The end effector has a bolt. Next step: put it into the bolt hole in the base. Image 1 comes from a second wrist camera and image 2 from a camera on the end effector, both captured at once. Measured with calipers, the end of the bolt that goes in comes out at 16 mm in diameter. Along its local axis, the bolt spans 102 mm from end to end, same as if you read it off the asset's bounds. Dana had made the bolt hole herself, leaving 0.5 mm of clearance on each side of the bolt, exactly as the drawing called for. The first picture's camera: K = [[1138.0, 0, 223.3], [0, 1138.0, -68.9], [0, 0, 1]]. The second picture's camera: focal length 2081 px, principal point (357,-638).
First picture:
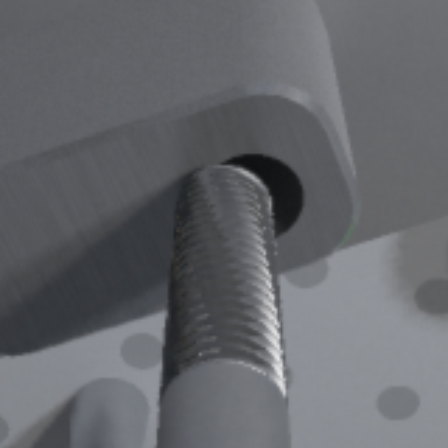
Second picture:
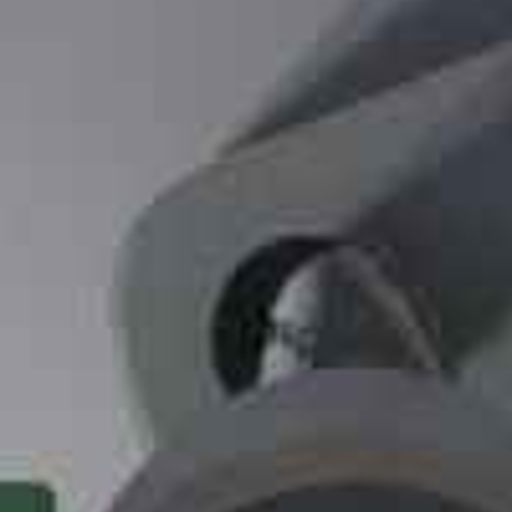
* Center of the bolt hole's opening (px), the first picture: (252,198)
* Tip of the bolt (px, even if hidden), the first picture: (223,206)
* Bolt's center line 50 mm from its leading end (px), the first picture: (223,406)
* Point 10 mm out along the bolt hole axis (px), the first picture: (254,234)
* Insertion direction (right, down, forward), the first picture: [0.00, -0.33, 0.94]
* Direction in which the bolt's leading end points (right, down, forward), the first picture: [0.00, -0.25, 0.97]
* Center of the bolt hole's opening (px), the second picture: (304,336)
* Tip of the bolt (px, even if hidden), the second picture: (357,337)
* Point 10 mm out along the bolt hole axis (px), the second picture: (302,348)
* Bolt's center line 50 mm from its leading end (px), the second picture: (357,493)
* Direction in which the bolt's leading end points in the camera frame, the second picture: [0.00, 0.25, 0.97]
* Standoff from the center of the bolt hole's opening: 2.2 mm
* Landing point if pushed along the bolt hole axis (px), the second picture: (357,334)
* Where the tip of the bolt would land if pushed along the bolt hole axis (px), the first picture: (223,199)

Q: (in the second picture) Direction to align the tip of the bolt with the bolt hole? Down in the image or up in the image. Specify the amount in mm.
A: Down, 0.1 mm

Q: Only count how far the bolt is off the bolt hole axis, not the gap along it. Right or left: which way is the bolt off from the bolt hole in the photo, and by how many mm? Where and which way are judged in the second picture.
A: Right, 4.8 mm

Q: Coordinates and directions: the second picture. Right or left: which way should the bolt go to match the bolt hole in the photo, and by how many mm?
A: Left, 4.8 mm

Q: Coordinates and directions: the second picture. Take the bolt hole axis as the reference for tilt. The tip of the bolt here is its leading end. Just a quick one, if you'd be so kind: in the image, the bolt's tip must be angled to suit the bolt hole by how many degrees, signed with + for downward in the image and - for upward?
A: +5°

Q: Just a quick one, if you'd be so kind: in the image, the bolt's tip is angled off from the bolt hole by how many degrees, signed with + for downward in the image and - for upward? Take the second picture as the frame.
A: -5°

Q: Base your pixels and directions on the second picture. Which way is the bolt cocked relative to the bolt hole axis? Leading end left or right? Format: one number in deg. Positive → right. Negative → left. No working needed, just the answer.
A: 0

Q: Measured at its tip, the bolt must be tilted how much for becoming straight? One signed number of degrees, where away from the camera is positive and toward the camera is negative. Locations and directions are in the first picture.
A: -5°

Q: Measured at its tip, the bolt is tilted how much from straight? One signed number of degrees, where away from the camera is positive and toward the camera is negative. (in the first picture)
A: +5°
